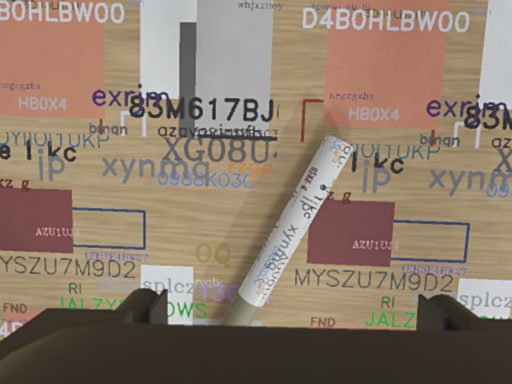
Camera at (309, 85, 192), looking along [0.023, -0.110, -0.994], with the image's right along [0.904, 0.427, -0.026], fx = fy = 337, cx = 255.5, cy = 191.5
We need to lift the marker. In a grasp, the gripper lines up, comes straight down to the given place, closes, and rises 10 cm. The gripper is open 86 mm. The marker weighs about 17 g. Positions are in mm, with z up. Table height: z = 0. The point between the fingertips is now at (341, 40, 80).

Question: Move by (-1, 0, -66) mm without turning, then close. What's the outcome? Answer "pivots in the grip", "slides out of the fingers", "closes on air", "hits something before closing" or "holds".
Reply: slides out of the fingers

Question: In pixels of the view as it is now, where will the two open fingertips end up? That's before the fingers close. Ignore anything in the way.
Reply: (201, 253) and (359, 256)
